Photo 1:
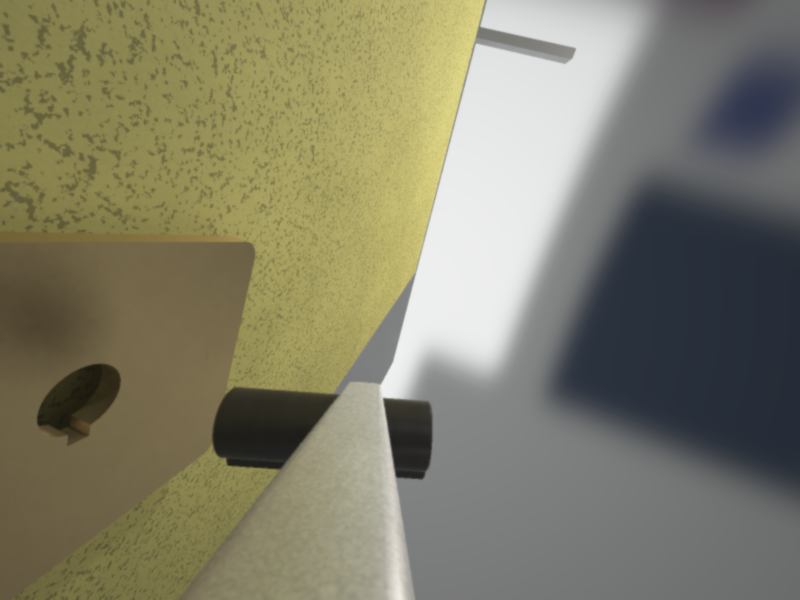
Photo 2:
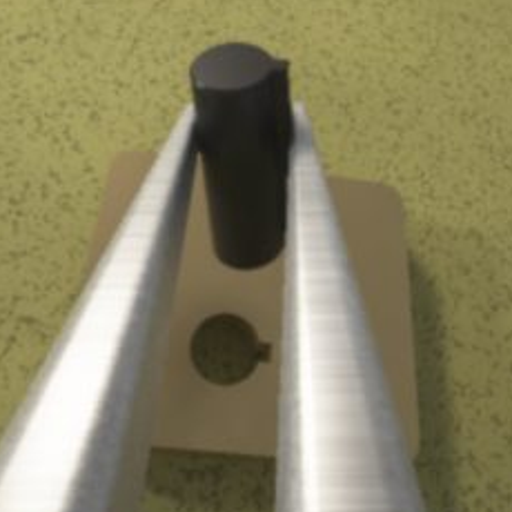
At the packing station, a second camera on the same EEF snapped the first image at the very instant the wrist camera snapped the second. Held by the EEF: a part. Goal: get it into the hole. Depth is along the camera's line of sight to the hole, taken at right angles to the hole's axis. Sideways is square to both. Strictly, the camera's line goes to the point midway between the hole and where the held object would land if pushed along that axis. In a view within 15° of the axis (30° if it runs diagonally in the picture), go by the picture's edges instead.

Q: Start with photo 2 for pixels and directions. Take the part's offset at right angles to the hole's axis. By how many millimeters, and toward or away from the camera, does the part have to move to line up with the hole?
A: 13.9 mm toward the camera.

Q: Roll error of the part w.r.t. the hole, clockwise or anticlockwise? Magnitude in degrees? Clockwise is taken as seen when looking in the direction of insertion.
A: 0°

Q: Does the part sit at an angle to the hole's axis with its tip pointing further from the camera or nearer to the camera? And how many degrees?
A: Nearer, 11°

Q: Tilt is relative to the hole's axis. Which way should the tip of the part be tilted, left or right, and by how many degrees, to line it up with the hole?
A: Left, 16 degrees

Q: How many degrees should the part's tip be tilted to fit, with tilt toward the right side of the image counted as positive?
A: -16°
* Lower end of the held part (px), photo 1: (228, 421)
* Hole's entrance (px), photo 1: (83, 399)
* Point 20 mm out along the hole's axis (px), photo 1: (151, 433)
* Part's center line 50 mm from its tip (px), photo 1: (419, 434)
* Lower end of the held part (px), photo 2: (248, 242)
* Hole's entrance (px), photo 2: (225, 348)
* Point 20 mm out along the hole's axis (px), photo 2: (236, 316)
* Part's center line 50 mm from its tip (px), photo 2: (232, 74)
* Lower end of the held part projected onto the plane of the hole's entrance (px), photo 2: (233, 293)
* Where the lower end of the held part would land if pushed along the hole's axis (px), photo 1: (139, 378)

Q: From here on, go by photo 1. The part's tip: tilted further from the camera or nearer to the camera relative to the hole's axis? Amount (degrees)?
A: Nearer, 1°
